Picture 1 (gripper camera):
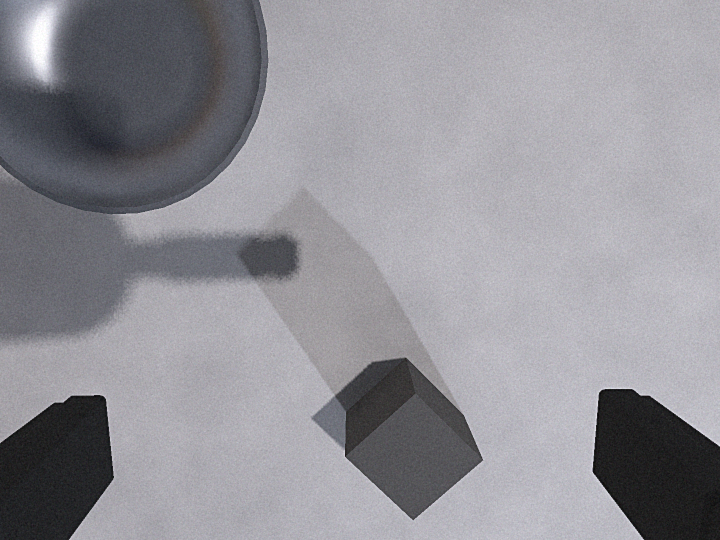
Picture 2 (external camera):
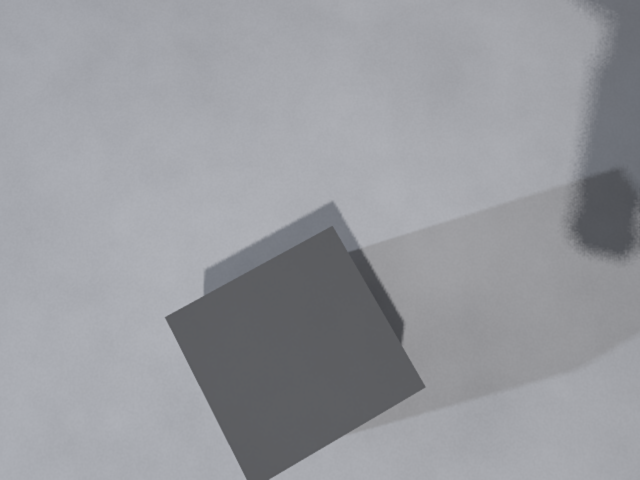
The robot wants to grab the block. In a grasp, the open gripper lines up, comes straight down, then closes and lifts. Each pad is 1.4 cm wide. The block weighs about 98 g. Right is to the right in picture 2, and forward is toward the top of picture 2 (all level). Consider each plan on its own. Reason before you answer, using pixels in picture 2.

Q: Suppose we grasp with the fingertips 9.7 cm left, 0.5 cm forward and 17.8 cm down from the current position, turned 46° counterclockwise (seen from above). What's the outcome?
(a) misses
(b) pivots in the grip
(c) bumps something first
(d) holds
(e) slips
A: Open fingertips: (221, 192) and (381, 458)
Their height above the table: 2.4 cm
Way in: clear.
The fingers overlap it by 2.5 cm from their tips.
Width at the pads: 4.6 cm
Once gripped, the pads press on it head-on.
Weight: about 98 g
Center of mass: (297, 353), 0.5 cm horizontally from the middle of where it's gripped
The pads can hold that.
Answer: d

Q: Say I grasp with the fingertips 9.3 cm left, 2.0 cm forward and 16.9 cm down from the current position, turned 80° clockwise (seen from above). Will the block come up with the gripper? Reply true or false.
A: Open fingertips: (150, 250) and (468, 276)
Their height above the table: 3.3 cm
Way in: clear.
The fingers overlap it by 1.6 cm from their tips.
They meet a corner or a slope.
That's too steep for friction to hold.
Answer: false

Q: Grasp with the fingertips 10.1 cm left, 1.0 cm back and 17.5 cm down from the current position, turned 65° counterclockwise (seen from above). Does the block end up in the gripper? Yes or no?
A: Open fingertips: (164, 270) and (411, 476)
Their height above the table: 2.7 cm
Way in: clear.
The fingers overlap it by 2.1 cm from their tips.
Width at the pads: 5.4 cm
Once gripped, the pads press on it about 15° from head-on.
Weight: about 98 g
Center of mass: (297, 353), 0.6 cm horizontally from the middle of where it's gripped
The pads can hold that.
Answer: Yes
